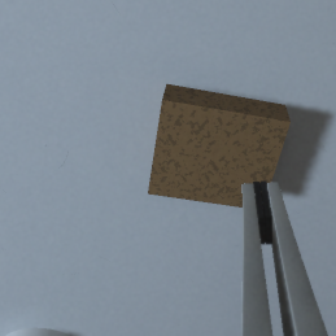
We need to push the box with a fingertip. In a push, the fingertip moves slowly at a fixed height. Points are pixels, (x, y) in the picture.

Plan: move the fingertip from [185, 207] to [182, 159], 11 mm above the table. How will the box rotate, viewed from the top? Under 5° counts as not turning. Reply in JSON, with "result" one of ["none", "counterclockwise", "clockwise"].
{"result": "clockwise"}
